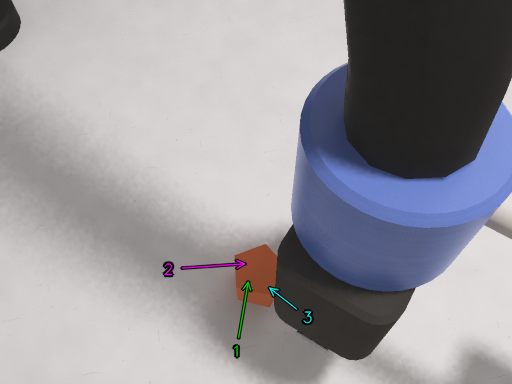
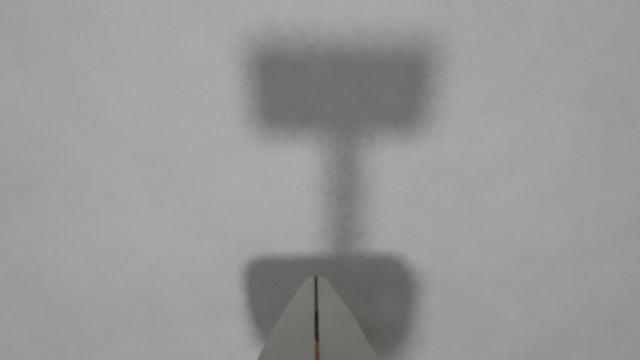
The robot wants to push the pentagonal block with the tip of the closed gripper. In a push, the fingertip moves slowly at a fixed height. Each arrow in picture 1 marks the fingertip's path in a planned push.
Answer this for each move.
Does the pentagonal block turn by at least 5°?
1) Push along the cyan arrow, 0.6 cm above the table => No.
